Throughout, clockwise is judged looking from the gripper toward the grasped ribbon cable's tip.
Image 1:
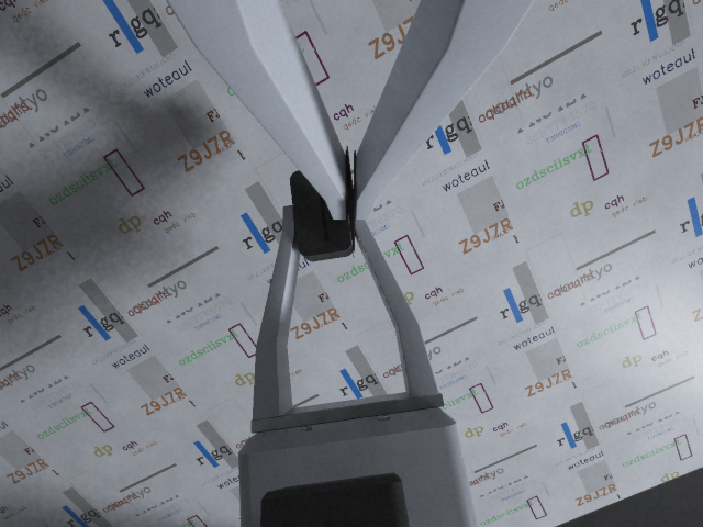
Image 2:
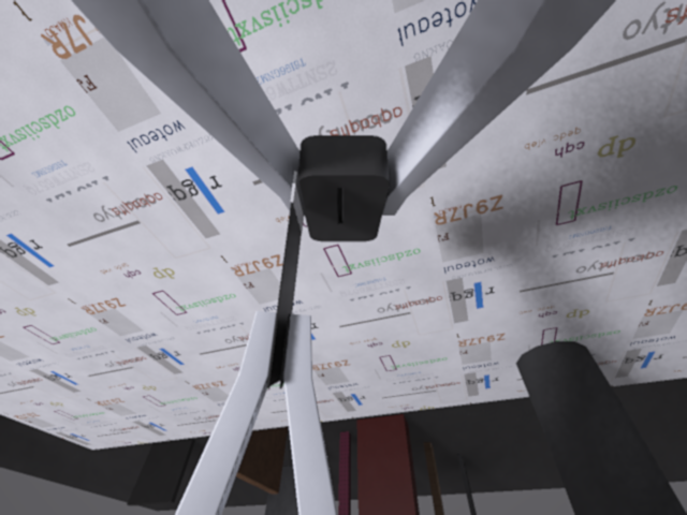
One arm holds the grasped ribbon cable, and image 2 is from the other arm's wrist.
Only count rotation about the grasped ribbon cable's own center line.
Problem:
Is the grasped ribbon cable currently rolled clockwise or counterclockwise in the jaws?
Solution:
Counterclockwise
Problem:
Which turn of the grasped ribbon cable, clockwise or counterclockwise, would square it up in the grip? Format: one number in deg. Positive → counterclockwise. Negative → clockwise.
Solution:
-6.6
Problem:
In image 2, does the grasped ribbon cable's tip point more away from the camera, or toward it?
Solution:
Away
